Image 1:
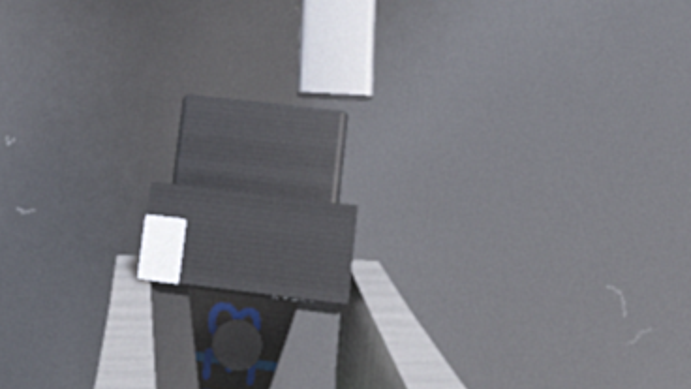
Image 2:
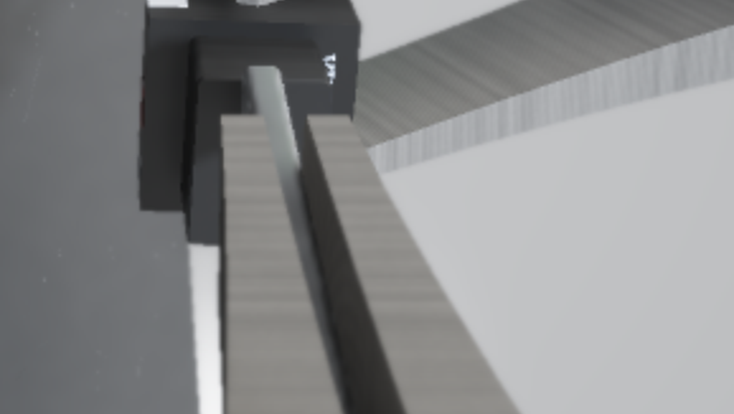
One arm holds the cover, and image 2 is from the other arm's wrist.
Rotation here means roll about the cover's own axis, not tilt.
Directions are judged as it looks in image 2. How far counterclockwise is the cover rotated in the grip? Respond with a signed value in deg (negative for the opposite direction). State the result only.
-7
